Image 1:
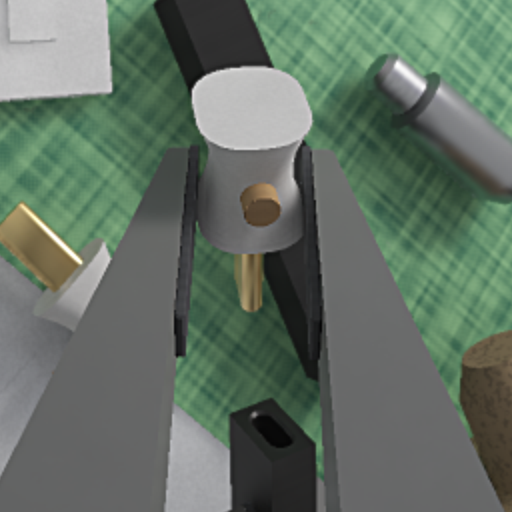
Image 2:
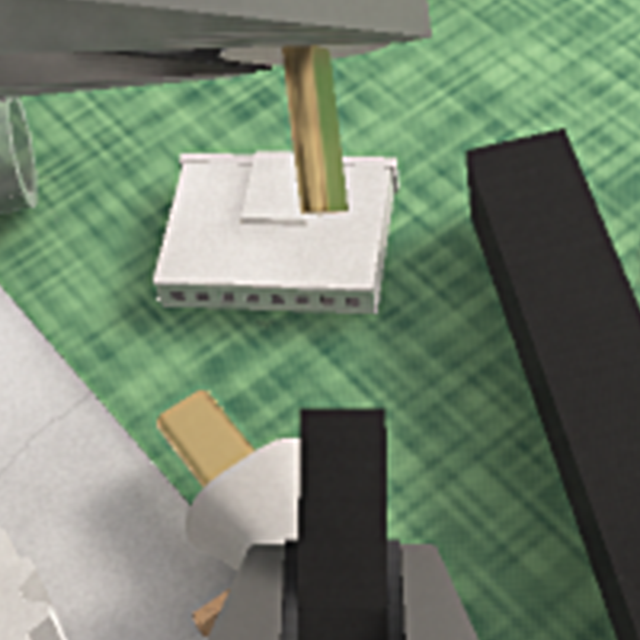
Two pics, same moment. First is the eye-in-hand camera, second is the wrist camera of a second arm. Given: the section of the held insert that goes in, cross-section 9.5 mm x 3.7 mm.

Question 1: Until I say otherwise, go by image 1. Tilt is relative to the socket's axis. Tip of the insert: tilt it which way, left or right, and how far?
2° to the right
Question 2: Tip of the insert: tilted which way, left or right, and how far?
2° to the left
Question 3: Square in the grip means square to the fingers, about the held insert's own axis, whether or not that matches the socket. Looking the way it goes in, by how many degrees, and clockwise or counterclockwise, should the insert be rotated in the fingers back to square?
It should be rotated 11° clockwise back to square.
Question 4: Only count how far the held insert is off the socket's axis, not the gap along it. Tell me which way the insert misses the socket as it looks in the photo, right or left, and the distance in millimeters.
Left, 3.7 millimeters
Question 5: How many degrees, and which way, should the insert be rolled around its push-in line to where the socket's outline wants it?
20° counterclockwise.
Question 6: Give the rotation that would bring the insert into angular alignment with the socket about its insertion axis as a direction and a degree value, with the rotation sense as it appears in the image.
anticlockwise 20 deg
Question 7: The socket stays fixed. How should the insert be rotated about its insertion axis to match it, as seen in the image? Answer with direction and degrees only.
counterclockwise 20 degrees
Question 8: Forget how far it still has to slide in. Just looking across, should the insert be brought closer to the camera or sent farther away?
closer
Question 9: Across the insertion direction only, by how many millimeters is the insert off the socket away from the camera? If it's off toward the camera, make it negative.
+2.3 mm
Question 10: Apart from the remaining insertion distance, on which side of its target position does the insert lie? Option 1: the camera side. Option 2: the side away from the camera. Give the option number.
2
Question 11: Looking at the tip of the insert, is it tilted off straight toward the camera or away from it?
Away
